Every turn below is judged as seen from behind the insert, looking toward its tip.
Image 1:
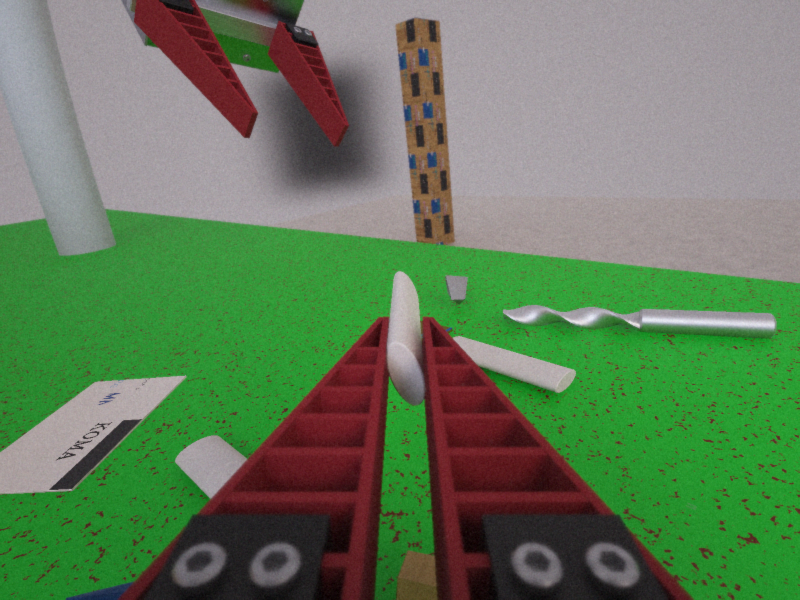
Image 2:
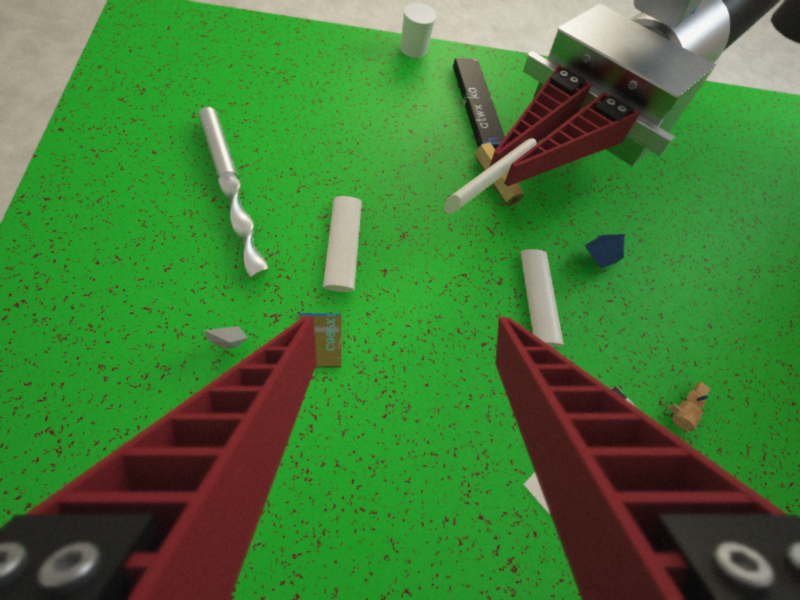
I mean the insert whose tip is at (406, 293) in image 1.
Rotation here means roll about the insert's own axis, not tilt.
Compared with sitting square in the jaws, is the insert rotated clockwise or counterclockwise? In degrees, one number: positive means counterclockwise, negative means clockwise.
19
